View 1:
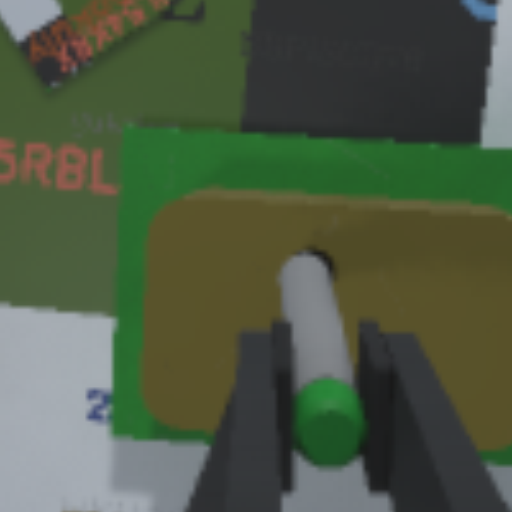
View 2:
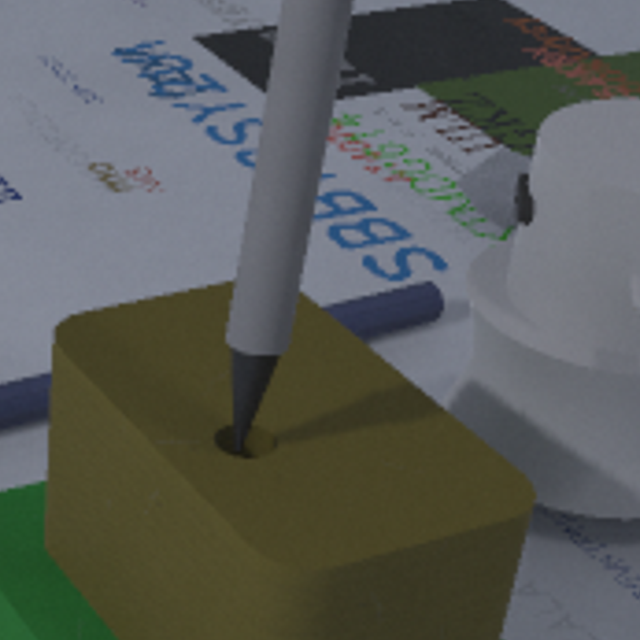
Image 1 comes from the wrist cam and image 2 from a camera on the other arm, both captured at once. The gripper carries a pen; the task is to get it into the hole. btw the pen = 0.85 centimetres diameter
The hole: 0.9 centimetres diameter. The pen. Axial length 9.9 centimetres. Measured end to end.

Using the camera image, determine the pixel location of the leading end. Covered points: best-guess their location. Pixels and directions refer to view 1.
(301, 259)

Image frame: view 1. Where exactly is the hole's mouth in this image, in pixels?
(311, 272)

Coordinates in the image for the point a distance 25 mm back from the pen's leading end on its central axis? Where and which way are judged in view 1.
(306, 290)

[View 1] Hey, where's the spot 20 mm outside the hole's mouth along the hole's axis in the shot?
(308, 285)

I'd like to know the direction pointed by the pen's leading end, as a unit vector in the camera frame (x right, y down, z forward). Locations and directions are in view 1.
[0.00, -0.27, 0.96]

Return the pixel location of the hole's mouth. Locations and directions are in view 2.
(245, 440)

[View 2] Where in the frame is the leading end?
(237, 450)

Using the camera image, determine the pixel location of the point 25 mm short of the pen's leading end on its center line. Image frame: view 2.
(268, 278)

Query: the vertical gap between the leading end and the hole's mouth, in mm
0.2

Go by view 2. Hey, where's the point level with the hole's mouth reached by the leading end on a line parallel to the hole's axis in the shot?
(237, 451)

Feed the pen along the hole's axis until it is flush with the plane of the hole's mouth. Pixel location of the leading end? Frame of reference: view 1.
(301, 259)

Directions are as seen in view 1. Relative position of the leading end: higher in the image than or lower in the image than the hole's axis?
higher

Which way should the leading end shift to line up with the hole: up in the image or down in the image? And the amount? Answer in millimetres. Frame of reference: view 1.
2.5 mm down

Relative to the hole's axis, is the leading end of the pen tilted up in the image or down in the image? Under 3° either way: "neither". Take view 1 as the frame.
up

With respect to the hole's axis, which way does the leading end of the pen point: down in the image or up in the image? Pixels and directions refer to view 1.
up

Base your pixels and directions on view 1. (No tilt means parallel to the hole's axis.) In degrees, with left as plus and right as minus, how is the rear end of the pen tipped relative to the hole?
-4°

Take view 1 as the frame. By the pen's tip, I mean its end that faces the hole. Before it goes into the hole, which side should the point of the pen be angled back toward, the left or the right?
It should be angled back toward the right.
